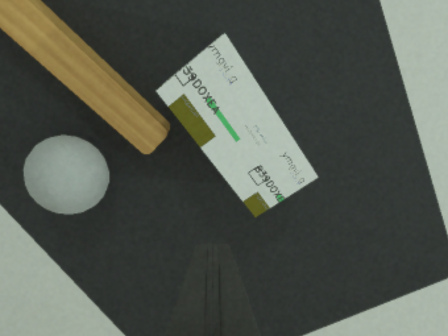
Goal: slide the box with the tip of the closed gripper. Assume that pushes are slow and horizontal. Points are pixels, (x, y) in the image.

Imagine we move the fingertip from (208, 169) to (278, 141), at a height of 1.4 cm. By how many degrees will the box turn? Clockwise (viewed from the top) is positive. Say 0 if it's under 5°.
-42

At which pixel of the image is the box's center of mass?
(239, 126)

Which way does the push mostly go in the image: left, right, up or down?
right
